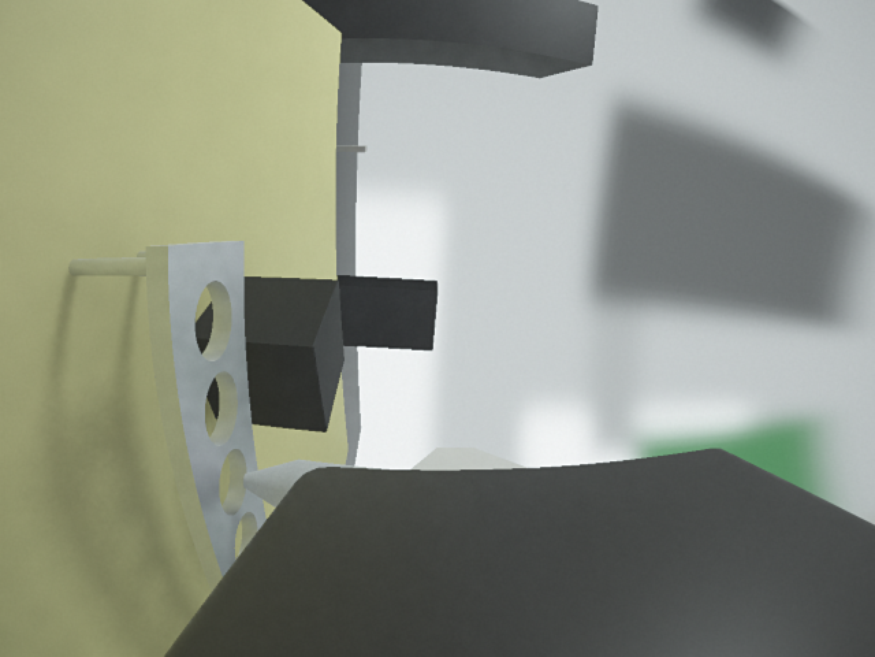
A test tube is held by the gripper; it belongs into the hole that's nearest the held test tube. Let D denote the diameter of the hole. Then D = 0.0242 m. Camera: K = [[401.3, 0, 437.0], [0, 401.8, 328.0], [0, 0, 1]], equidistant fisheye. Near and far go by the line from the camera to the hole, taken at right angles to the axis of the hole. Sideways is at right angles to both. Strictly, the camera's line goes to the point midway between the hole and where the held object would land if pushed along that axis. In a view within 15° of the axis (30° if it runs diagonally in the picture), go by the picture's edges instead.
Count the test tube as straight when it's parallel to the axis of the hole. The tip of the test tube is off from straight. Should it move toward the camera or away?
away

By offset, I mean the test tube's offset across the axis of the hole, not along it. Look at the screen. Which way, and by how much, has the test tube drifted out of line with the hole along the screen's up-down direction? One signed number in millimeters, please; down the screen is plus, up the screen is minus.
-1.3 mm

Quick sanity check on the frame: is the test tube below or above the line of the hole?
Above
